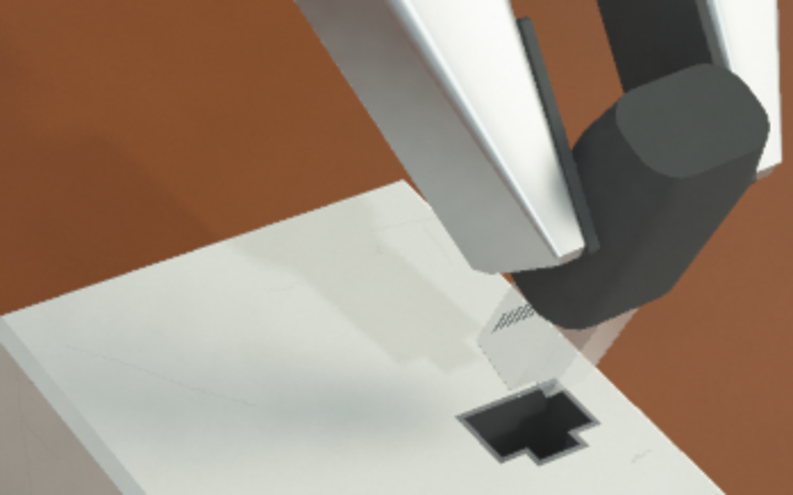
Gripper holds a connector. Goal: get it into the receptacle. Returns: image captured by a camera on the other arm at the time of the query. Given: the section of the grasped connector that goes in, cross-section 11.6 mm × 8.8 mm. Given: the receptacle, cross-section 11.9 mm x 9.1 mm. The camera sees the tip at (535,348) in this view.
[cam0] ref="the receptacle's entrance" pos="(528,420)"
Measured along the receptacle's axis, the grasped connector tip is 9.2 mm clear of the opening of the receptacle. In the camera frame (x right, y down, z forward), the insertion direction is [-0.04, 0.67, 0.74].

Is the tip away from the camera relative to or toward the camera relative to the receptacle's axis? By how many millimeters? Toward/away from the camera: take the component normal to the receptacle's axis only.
away, 0.7 mm
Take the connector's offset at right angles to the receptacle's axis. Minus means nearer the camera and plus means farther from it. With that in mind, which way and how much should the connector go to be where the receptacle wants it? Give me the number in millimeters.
-0.7 mm
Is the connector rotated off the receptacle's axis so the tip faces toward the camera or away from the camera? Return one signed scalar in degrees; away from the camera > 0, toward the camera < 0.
14
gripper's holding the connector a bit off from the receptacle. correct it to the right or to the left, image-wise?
to the right
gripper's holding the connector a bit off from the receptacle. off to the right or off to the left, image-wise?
to the left
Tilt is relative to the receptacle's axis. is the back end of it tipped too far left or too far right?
right
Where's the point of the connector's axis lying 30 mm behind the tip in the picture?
(653,178)
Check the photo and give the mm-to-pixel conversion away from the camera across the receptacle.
6.3
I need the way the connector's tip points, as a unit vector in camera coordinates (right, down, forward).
[-0.24, 0.42, 0.88]
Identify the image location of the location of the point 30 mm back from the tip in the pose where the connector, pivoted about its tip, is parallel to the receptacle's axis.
(583,106)
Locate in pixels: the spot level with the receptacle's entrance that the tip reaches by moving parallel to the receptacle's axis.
(521,414)
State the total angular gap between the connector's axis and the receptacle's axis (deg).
20°
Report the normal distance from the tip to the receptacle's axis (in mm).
1.0 mm
